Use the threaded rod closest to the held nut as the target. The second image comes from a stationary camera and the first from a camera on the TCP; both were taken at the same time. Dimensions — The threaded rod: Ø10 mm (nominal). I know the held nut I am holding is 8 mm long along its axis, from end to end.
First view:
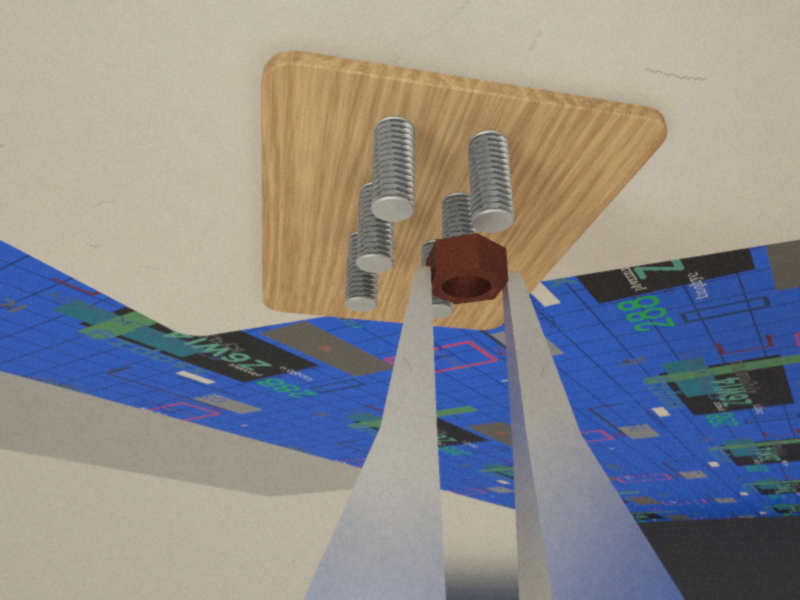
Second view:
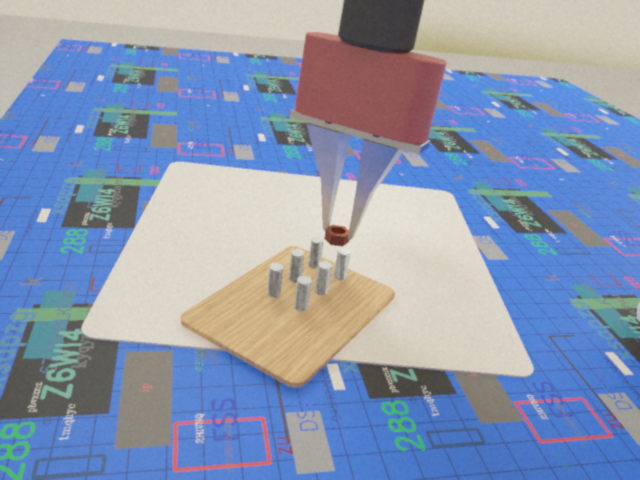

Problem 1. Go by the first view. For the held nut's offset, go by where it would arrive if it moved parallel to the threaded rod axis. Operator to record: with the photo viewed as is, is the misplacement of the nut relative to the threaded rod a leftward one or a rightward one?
Leftward
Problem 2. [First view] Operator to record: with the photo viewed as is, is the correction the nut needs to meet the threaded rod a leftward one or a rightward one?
Rightward
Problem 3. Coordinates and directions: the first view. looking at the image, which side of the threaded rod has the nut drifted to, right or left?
left
